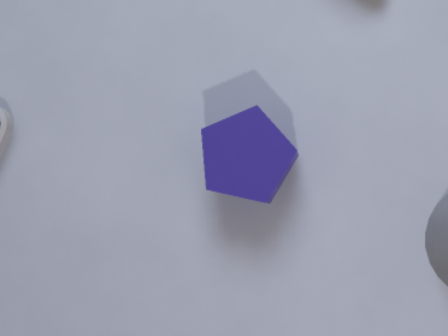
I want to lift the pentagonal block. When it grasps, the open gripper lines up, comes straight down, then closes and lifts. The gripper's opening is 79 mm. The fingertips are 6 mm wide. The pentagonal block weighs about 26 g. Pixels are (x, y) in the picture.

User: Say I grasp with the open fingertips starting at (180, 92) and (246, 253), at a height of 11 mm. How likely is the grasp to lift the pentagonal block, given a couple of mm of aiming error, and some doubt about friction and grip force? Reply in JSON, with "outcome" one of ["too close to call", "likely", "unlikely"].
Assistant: {"outcome": "too close to call"}
